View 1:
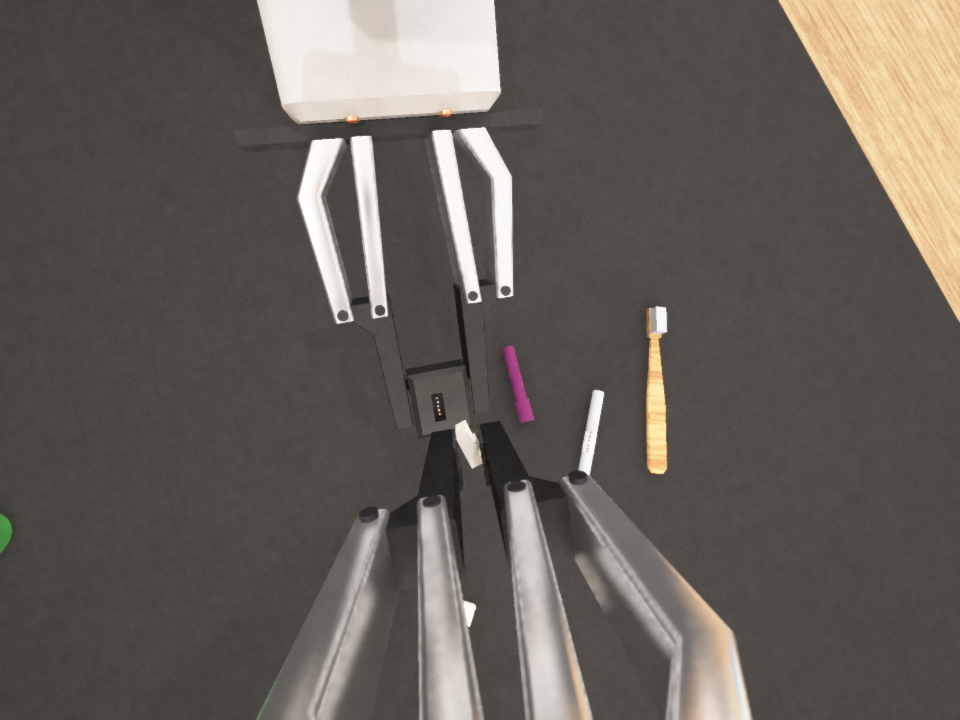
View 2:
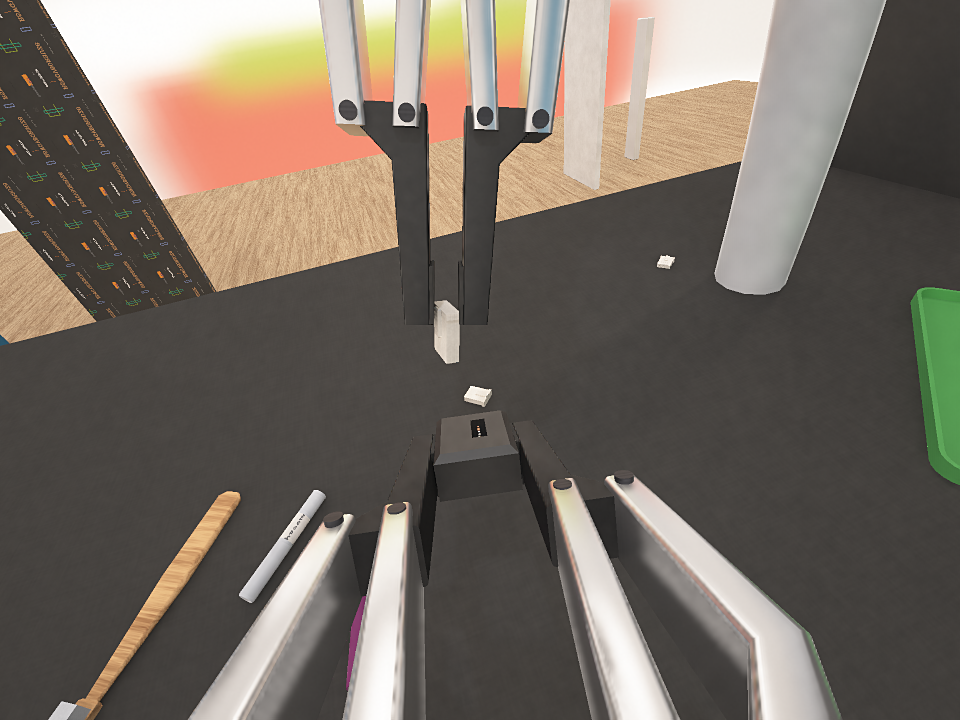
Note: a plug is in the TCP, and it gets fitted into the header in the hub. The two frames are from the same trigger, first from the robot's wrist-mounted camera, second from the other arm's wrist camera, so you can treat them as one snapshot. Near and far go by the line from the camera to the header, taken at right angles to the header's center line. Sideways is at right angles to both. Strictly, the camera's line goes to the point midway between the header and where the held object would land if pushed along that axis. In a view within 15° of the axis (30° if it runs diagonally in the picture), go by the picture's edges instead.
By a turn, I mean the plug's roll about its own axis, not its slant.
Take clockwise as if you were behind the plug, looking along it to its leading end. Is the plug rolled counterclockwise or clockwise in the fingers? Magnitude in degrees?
Counterclockwise, 18°

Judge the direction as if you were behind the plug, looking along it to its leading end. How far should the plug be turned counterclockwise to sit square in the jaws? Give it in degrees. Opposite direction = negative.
-18

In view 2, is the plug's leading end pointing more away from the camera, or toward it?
Away

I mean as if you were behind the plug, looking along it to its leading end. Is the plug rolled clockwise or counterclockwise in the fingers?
Counterclockwise
